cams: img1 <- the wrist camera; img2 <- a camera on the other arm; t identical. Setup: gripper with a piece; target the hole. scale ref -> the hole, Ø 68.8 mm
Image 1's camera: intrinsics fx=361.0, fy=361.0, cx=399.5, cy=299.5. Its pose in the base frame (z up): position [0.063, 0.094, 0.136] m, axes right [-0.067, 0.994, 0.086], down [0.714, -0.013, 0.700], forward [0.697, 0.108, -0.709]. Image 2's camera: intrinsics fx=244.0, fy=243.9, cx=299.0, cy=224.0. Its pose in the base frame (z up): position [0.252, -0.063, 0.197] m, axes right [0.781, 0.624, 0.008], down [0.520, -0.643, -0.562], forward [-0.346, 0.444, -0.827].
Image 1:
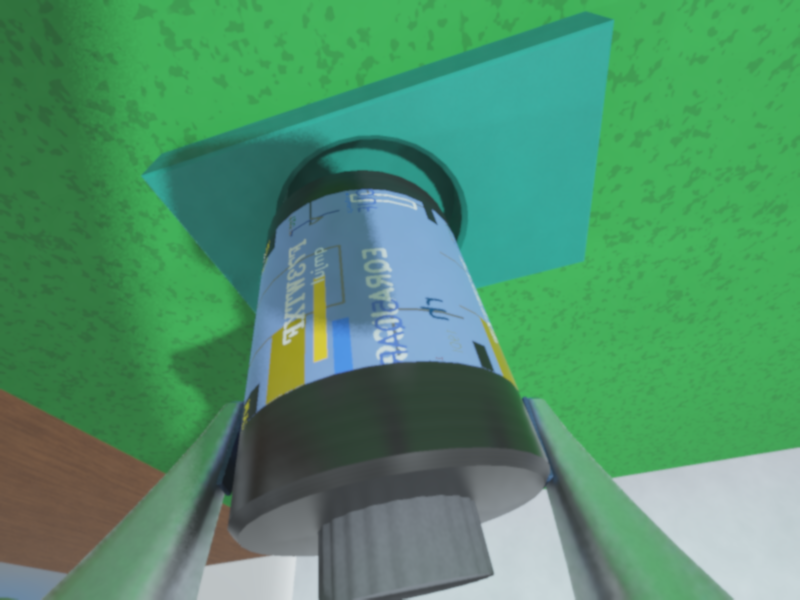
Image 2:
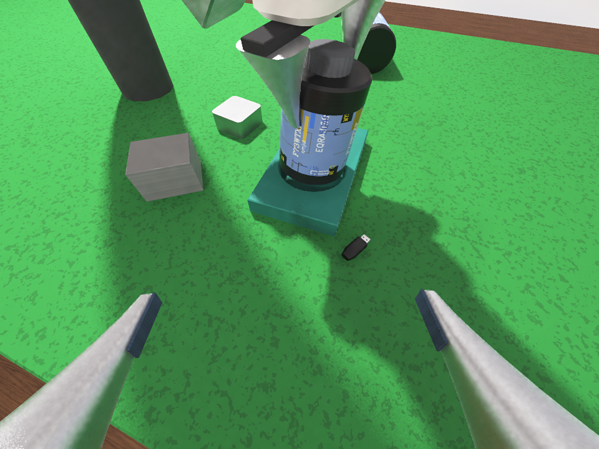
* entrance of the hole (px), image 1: [374, 232]
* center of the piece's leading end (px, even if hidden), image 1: [361, 250]
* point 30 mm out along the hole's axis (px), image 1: [377, 285]
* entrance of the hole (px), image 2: [312, 165]
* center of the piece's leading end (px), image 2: [311, 163]
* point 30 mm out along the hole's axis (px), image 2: [314, 141]
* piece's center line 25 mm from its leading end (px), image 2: [315, 142]
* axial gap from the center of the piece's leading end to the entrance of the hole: 8.5 mm
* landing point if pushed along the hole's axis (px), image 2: [311, 169]
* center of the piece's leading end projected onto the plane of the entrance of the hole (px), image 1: [360, 237]
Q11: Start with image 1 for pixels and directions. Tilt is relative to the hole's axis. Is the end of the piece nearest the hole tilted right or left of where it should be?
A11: left
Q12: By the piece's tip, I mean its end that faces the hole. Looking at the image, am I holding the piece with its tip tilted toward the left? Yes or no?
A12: Yes
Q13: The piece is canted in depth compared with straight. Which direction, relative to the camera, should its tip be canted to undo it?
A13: Away from the camera
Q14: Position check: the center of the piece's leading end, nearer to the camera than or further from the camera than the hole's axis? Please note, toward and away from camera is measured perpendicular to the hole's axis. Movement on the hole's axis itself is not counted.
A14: further
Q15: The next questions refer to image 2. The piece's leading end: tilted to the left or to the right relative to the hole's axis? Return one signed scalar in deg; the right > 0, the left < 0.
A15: -5
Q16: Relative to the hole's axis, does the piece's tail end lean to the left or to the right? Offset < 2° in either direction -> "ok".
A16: right
